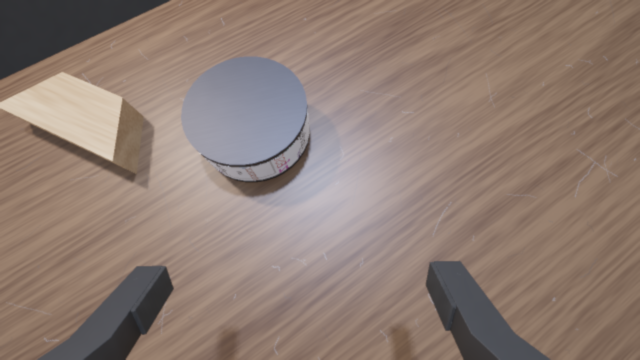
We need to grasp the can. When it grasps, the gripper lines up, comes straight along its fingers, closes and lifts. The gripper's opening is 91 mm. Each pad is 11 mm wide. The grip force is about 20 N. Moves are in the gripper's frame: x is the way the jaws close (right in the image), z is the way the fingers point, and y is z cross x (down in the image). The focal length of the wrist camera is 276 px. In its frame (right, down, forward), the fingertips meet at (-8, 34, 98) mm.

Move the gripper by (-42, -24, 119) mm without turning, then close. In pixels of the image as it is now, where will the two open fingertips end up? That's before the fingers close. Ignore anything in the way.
(186, 126) and (314, 123)

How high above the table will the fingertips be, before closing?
23 mm

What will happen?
It's held firmly, and lifts cleanly.

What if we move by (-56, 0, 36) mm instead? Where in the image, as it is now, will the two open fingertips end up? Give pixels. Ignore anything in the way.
(90, 222) and (280, 218)

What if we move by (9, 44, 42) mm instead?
(243, 279) and (405, 276)
